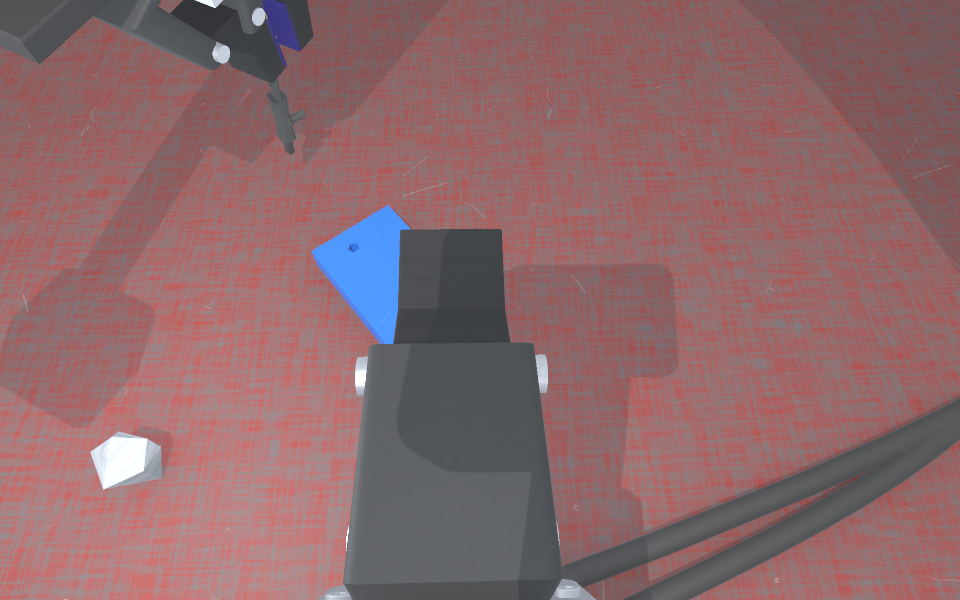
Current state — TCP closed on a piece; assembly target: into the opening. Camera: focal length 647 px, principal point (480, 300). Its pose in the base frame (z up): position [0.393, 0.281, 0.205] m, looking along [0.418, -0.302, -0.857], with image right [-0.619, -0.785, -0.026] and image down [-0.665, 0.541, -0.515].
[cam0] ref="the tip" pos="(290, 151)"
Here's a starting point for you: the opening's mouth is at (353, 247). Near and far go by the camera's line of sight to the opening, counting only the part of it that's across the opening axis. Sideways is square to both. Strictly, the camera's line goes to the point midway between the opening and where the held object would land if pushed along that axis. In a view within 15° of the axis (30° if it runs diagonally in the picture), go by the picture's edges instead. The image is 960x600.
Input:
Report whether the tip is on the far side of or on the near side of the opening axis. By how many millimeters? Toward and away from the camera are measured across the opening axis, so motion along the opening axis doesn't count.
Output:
Far side, 43.5 mm
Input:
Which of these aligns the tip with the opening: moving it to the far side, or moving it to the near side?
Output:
Near side
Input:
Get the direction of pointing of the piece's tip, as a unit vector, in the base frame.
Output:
[0.08, 0.07, -0.99]
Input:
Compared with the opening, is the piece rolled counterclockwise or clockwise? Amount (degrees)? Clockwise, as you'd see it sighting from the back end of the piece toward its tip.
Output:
Can't tell exactly from this view: probably between 15 degrees clockwise and 15 degrees counterclockwise. A closer look or another angle would help.
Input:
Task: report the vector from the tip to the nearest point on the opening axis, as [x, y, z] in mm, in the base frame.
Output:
[-44.4, 3.2, 0.0]
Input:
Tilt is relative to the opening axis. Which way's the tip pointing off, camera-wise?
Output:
Away from the camera.
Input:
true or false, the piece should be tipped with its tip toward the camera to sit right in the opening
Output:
true
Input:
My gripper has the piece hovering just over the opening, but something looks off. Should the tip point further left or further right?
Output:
Further right.
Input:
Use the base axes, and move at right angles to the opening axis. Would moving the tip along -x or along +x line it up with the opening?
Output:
-x
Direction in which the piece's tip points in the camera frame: [-0.08, 0.50, 0.86]
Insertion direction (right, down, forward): [0.03, 0.51, 0.86]
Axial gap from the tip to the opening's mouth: 8.9 mm
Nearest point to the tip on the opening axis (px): (348, 231)
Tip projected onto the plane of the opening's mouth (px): (297, 168)
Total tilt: 6 degrees
